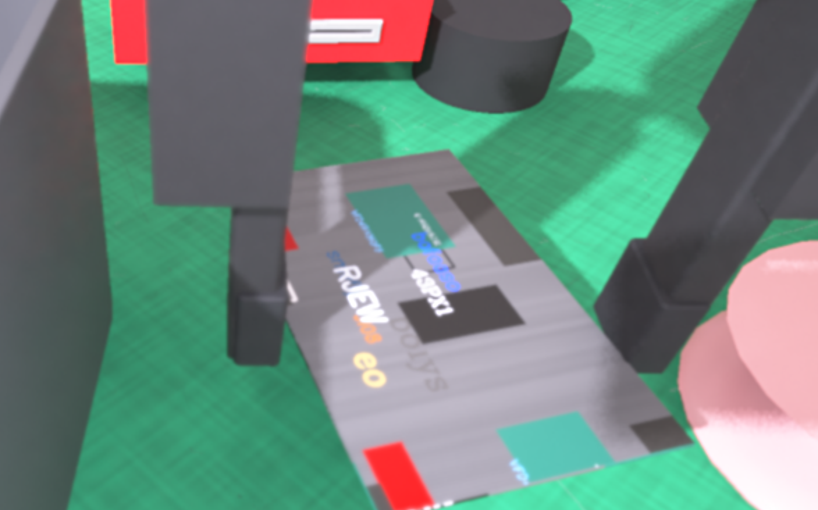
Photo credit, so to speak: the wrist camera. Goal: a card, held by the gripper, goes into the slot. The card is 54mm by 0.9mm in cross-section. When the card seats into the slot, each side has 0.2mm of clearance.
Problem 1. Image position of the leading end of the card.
[338, 166]

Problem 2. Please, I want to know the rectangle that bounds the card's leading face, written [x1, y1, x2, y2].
[227, 149, 443, 184]

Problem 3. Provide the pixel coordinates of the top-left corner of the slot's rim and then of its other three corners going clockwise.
[183, 32], [369, 30], [369, 35], [183, 36]

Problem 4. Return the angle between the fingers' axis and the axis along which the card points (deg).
87 degrees

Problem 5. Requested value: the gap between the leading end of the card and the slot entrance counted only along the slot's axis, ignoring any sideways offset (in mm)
67.2 mm

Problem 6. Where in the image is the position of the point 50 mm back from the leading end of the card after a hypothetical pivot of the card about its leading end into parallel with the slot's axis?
[384, 326]

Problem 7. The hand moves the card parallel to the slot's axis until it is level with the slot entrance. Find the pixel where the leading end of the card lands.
[297, 27]

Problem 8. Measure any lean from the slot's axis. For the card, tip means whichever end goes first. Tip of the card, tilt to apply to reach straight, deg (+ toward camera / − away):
-4°

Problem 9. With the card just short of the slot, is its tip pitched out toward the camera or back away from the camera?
Out toward the camera

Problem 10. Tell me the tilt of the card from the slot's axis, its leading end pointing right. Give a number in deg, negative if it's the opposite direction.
-11

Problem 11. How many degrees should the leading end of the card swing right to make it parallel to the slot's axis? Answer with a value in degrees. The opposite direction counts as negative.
11

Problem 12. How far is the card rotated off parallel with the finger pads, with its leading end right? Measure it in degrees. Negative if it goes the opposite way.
-16

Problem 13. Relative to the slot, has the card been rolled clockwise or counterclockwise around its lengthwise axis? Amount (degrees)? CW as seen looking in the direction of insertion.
0 degrees

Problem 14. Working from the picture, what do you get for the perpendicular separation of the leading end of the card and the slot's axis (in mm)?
5.9 mm
